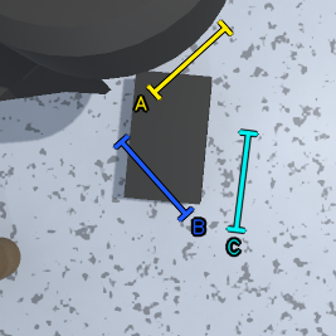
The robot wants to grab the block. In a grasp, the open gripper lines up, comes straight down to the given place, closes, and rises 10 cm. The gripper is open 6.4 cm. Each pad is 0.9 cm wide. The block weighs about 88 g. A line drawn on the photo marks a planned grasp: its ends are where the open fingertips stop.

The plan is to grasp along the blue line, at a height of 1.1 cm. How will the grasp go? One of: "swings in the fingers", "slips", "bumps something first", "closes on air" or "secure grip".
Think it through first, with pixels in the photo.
Open fingertips: (121, 141) and (185, 214)
Way in: clear.
The fingers overlap it by 1.5 cm from their tips.
They meet a corner or a slope.
That's too steep for friction to hold.
Answer: slips
